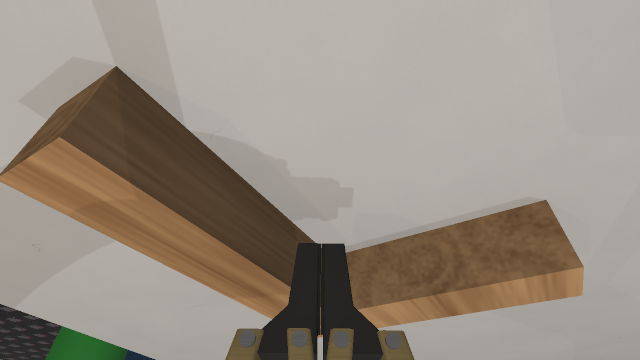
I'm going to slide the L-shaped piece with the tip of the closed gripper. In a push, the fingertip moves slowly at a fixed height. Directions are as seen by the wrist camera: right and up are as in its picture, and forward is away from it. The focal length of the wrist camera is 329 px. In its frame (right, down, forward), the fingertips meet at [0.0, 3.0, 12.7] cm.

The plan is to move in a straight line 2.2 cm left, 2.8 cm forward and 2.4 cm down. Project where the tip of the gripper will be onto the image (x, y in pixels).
[273, 294]

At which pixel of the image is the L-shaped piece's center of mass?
[327, 258]

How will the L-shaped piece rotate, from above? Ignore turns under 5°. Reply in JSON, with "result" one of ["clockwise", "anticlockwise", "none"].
{"result": "anticlockwise"}

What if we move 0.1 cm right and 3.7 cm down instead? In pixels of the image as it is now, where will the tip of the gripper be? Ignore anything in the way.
[324, 353]

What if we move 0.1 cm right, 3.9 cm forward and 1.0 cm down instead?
[323, 259]

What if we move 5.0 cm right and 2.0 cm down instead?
[451, 308]
